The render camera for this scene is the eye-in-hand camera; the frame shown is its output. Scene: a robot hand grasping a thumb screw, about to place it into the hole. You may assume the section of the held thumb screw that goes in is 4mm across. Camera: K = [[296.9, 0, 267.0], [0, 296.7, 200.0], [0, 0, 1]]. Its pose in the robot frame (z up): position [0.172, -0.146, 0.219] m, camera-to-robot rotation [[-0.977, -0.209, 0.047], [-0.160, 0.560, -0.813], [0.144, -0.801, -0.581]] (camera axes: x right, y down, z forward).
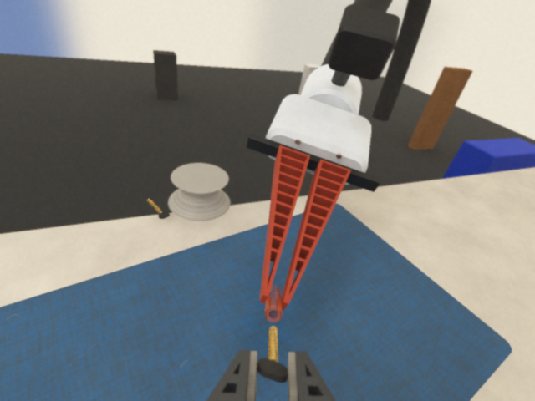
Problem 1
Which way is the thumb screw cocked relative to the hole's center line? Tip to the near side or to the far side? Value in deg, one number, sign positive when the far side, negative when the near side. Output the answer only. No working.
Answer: 0

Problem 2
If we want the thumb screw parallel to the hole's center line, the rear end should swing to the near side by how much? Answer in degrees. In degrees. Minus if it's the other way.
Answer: 0

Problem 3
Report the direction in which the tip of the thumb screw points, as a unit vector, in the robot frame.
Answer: [0.02, -0.82, -0.58]

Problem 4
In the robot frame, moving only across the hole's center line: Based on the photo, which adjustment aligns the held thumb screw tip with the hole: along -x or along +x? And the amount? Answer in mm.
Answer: +x, 1 mm

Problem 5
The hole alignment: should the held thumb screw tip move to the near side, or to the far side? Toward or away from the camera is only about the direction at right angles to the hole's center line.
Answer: near side

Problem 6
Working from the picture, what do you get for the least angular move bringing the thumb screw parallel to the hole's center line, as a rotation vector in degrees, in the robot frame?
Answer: [0, 0, 0]
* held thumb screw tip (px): (273, 330)
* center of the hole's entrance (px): (273, 314)
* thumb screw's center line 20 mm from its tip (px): (272, 351)
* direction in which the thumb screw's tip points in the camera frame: [0.03, 0.00, 1.00]
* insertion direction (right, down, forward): [0.03, 0.00, 1.00]
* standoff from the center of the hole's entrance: 11 mm
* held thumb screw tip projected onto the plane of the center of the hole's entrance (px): (273, 320)
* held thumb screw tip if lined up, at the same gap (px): (273, 323)
